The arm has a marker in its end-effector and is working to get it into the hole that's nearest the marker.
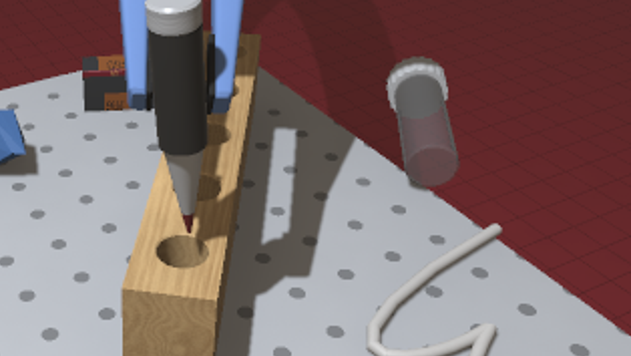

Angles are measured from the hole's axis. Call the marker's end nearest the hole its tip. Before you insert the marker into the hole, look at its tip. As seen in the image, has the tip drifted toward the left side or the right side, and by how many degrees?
The right side, 5 degrees
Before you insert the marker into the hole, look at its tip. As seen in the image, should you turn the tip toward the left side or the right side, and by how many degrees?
The left side, 5 degrees
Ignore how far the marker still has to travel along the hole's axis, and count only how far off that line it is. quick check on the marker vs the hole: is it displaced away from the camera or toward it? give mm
away from the camera, 2.4 mm
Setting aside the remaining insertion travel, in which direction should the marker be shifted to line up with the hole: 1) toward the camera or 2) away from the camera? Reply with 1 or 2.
1
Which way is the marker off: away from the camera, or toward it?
away
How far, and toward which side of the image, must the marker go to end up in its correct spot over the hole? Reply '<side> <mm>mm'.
left 2.2mm
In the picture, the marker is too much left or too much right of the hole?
Too much right
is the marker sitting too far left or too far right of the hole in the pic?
too far right
